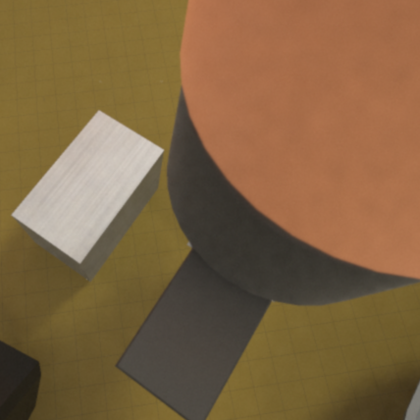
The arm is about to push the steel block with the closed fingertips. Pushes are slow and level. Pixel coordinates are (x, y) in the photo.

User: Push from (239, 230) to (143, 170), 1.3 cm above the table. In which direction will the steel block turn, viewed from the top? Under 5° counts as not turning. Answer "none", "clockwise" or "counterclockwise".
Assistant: counterclockwise
